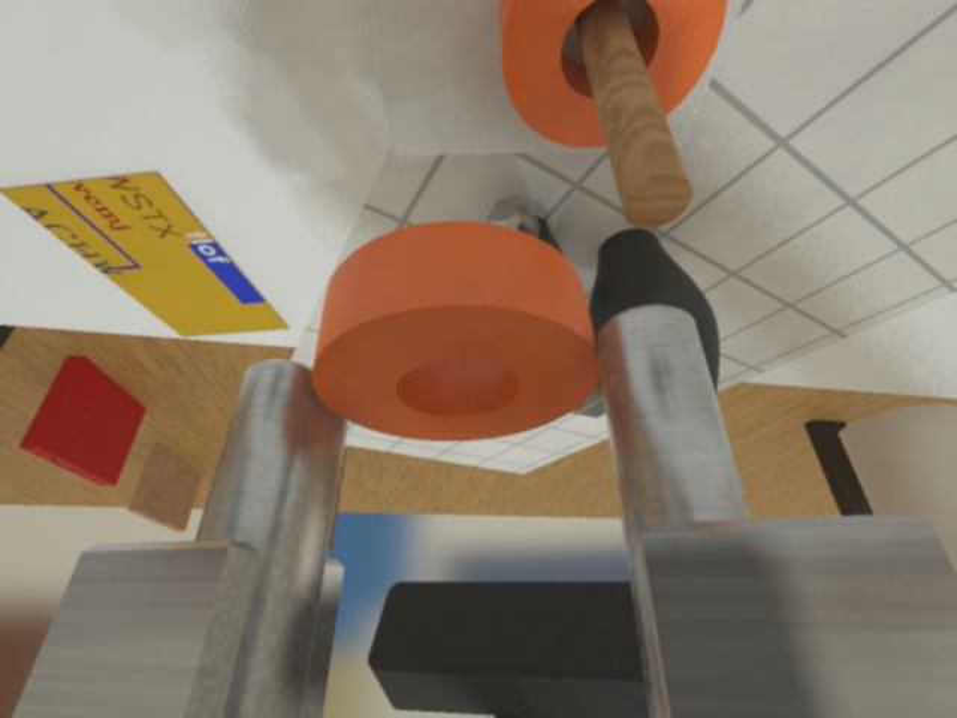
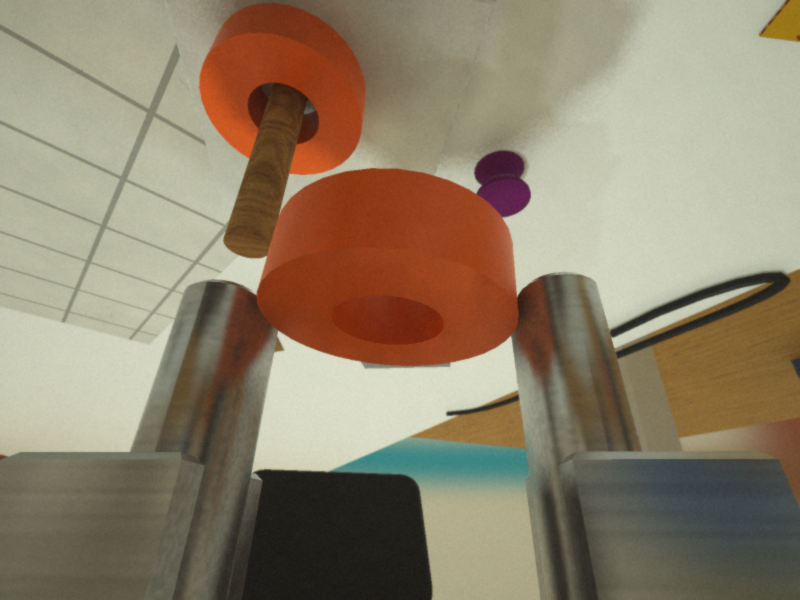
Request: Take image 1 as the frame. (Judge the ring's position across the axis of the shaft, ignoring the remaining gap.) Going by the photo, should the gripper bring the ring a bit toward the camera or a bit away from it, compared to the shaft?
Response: A bit toward the camera, 10 mm.

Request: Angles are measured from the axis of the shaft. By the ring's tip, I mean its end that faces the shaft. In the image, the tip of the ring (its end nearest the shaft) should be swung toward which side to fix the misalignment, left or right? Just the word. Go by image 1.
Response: right

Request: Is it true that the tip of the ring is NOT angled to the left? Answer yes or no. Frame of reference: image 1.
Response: no

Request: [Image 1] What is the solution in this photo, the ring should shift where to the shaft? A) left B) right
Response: B

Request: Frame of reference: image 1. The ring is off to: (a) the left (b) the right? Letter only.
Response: a

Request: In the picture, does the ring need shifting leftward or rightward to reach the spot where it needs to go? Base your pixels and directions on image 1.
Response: It needs shifting rightward.
